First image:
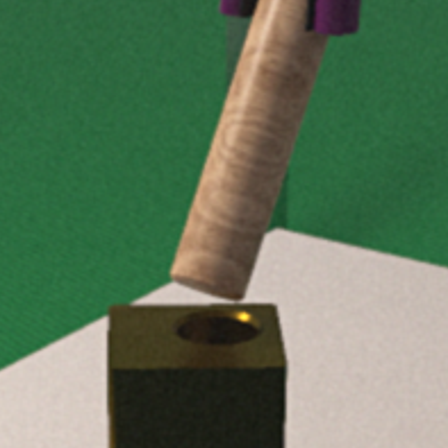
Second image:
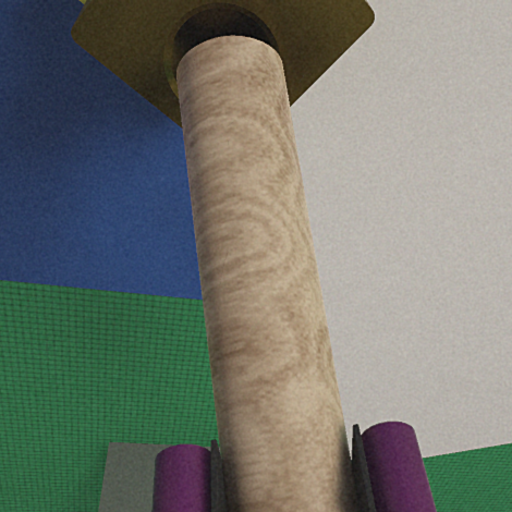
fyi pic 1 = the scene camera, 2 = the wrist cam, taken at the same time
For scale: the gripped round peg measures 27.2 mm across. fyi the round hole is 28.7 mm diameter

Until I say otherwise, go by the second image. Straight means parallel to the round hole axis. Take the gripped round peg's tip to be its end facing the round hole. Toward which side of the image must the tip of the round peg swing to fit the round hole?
Right

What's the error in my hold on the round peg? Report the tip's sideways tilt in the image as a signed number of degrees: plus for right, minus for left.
-5°

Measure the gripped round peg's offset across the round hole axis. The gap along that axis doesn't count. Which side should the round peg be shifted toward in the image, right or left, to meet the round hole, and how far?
Left, 2 mm

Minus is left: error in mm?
2 mm
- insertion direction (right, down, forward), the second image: [-0.11, -0.66, 0.74]
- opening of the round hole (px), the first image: [217, 327]
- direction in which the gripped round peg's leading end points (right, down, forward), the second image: [-0.16, -0.95, 0.28]

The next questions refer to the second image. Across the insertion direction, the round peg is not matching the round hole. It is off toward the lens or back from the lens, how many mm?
Toward the lens, 4 mm.

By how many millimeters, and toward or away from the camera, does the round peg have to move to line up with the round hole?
4 mm away from the camera.
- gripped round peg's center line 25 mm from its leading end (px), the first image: [228, 222]
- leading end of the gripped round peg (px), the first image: [205, 290]
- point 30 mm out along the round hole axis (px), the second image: [224, 110]
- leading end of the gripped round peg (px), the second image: [229, 69]
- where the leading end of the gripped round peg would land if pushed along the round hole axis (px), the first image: [205, 329]

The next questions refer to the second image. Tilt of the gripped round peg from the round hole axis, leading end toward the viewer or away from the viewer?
toward

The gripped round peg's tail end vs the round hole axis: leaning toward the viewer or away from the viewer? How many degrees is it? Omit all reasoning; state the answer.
away, 32°
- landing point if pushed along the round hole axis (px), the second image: [228, 49]
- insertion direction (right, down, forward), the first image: [0.00, 0.89, 0.45]
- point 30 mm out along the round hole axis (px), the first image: [218, 247]
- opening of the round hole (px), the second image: [223, 65]
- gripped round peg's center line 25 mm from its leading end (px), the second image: [242, 155]

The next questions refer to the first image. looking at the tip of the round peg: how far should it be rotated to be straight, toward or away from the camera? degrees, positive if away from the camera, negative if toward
+27°
